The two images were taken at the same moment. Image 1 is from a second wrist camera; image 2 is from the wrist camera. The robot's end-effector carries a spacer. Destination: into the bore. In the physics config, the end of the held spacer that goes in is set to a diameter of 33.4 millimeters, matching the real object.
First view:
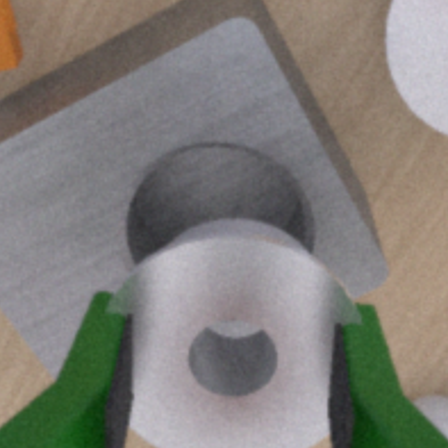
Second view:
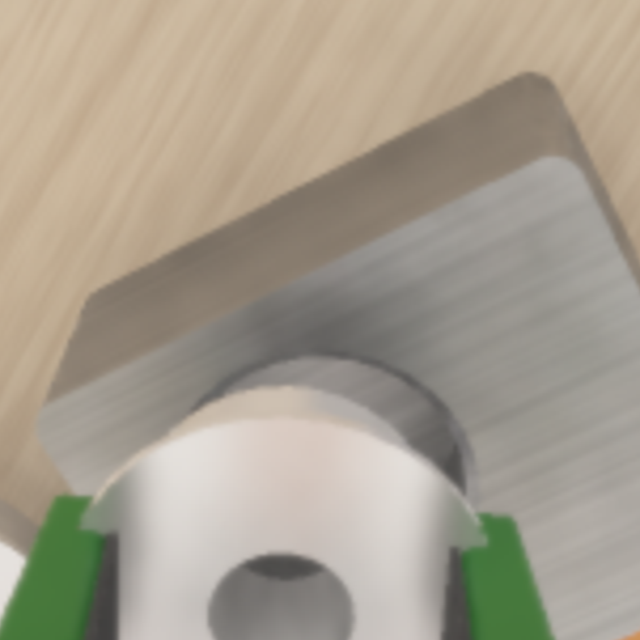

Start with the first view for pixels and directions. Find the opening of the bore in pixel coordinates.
[216, 235]

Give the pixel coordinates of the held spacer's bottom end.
[235, 301]

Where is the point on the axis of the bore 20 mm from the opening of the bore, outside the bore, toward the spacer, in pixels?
[215, 282]

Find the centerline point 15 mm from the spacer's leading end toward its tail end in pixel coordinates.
[233, 342]

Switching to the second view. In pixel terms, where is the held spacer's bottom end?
[285, 522]

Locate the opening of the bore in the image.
[322, 496]

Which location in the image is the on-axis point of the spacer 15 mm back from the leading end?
[282, 590]

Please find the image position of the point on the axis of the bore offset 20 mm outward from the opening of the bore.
[315, 578]

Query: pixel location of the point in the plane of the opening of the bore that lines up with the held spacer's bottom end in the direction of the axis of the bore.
[293, 455]

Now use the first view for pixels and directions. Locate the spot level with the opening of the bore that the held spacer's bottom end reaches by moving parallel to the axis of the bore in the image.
[234, 260]

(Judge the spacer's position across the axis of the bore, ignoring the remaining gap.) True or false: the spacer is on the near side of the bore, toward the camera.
False

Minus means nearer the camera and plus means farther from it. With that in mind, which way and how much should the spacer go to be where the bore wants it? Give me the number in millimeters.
-5.5 mm

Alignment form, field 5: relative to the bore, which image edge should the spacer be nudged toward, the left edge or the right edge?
Left edge

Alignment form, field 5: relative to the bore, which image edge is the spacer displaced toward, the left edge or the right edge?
Right edge
